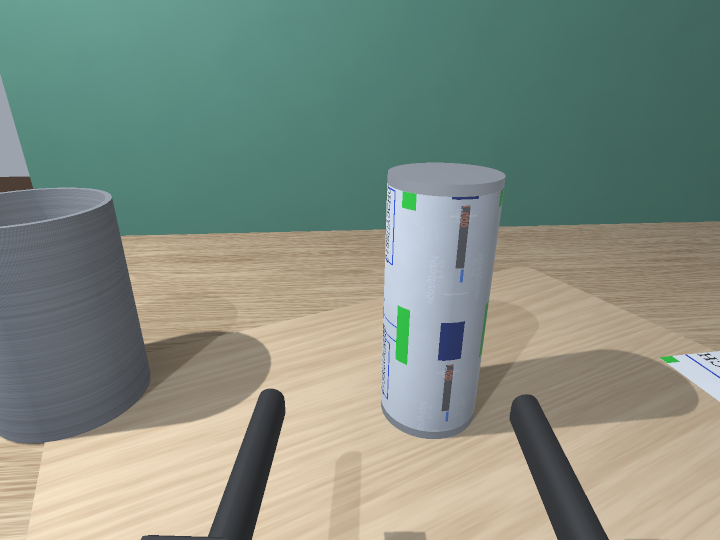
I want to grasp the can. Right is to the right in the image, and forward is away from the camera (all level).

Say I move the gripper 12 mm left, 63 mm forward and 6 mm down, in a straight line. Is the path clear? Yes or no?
No
